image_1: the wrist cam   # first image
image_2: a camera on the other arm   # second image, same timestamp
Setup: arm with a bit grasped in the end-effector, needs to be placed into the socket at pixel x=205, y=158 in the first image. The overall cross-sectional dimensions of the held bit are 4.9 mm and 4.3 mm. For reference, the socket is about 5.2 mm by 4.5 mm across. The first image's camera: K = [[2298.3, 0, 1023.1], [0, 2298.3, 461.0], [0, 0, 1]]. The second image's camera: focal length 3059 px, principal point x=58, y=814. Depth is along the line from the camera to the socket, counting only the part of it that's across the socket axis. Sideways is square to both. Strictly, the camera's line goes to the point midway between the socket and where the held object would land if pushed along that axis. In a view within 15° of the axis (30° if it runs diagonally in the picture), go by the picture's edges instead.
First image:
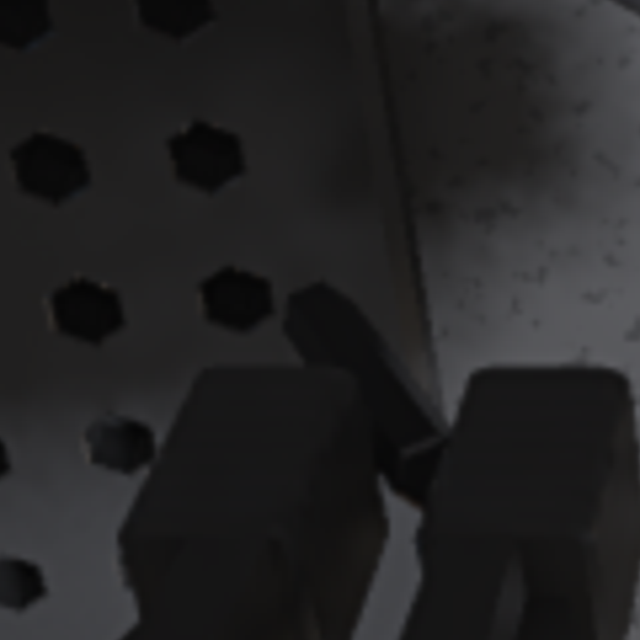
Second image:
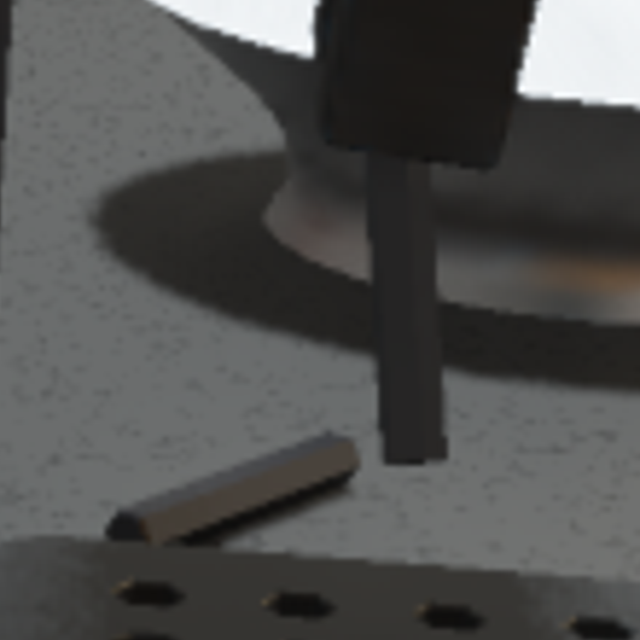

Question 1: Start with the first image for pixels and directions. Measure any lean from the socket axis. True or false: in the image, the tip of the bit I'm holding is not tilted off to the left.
False
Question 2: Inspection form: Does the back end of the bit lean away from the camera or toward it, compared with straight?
The back end leans 15.3° toward the camera.
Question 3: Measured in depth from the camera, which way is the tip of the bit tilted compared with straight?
Away from the camera
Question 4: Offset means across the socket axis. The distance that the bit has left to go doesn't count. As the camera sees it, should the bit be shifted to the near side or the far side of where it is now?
the near side
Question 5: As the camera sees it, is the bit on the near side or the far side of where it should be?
the far side
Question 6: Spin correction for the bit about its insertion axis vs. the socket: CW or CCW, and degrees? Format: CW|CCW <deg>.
CCW 17.3
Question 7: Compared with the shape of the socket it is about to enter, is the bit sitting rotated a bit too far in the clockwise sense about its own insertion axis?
Yes
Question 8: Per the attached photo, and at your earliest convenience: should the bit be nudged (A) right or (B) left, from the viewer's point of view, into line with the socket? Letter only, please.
B
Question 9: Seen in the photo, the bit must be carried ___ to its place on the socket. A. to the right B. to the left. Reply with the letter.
B
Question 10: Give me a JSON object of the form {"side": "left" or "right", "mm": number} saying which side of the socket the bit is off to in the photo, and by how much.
{"side": "right", "mm": 9.2}
